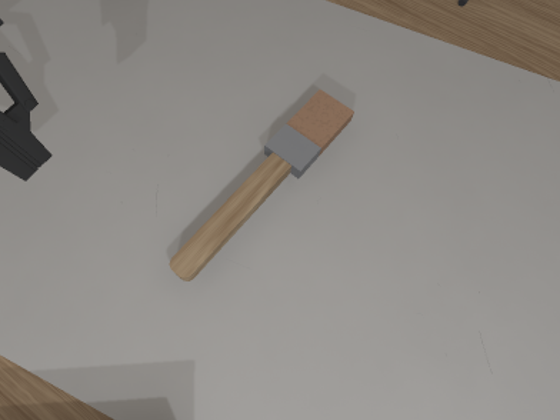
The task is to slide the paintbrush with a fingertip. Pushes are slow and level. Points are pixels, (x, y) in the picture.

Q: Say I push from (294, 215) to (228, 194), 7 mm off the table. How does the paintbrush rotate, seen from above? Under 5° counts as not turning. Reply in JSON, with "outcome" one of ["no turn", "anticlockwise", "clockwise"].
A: {"outcome": "clockwise"}
